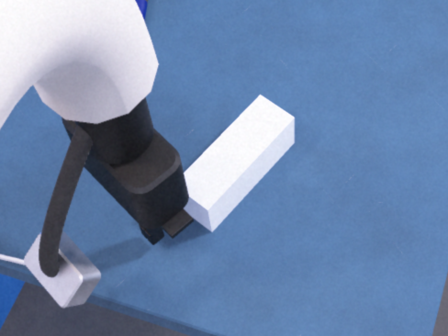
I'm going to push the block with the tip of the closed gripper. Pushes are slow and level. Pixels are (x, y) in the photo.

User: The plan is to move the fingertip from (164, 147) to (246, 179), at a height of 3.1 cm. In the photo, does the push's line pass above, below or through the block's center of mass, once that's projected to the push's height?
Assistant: Below it

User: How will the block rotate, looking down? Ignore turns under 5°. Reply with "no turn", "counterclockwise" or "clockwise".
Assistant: counterclockwise
